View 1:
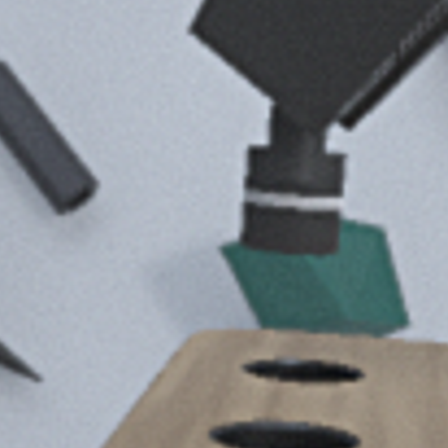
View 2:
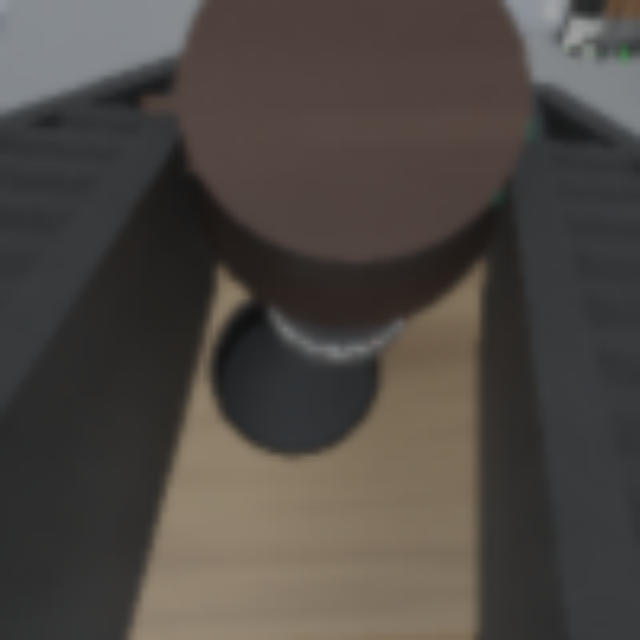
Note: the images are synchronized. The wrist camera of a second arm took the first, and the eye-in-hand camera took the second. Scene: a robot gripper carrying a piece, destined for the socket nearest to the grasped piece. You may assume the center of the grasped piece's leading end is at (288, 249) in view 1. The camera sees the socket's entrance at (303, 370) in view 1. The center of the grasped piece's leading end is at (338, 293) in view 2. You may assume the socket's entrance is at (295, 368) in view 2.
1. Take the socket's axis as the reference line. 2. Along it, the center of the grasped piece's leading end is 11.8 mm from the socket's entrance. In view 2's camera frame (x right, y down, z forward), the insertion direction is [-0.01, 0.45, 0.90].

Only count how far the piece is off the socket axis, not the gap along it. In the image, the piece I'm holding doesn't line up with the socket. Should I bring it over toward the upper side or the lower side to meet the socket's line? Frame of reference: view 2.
lower
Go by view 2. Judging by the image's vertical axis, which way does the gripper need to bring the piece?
Down
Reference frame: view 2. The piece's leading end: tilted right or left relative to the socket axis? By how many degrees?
Left, 1°
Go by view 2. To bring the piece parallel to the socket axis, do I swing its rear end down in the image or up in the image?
Up
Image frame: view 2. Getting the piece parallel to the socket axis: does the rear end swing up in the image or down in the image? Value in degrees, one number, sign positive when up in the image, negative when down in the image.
2
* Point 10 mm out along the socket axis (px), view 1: (309, 273)
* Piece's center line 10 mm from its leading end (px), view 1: (296, 151)
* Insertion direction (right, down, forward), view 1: [-0.06, 0.98, 0.17]
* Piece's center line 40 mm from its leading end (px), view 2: (351, 123)
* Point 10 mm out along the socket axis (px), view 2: (291, 336)
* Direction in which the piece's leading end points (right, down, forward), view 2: [-0.03, 0.42, 0.91]
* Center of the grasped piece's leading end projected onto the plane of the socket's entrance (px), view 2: (340, 333)
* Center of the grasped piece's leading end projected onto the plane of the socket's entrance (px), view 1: (282, 363)
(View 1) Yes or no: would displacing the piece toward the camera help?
Yes
